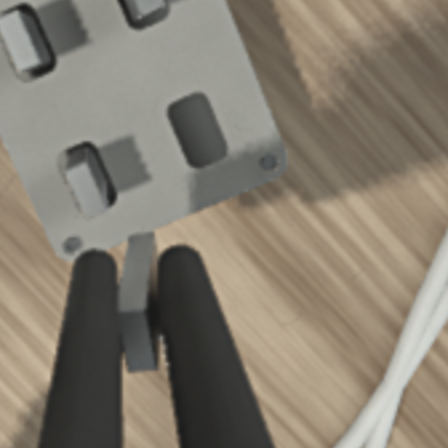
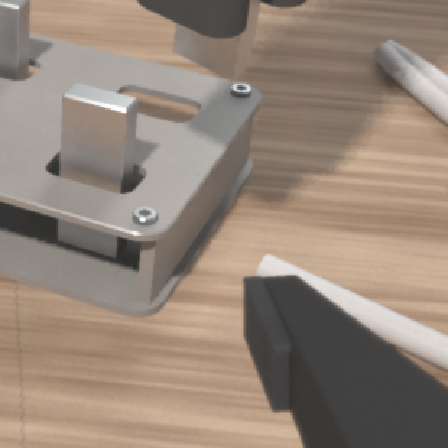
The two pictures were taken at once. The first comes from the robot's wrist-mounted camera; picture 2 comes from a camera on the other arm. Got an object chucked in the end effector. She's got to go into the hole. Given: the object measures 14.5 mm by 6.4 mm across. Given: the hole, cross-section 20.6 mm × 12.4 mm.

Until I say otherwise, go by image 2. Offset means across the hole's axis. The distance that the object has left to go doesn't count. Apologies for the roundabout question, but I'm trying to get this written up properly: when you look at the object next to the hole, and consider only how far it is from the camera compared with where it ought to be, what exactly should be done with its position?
Move it farther from the camera
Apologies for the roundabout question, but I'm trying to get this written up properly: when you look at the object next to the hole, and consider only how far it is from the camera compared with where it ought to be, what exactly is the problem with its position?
It's too close to the camera
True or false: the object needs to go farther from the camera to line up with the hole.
True
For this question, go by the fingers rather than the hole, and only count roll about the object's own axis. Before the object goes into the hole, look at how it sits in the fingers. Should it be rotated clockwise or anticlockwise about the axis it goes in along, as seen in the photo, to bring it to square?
It should be rotated clockwise.
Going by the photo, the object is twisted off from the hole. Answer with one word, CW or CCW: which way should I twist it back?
CCW
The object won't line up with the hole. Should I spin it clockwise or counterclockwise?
Spin it 13° counterclockwise.
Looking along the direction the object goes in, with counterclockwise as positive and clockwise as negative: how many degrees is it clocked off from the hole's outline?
-13°
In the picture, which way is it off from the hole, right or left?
right
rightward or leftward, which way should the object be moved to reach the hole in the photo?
leftward
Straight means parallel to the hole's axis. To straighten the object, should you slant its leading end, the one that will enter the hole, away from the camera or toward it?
toward
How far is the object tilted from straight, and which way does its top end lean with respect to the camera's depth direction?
10 degrees, top end toward the camera
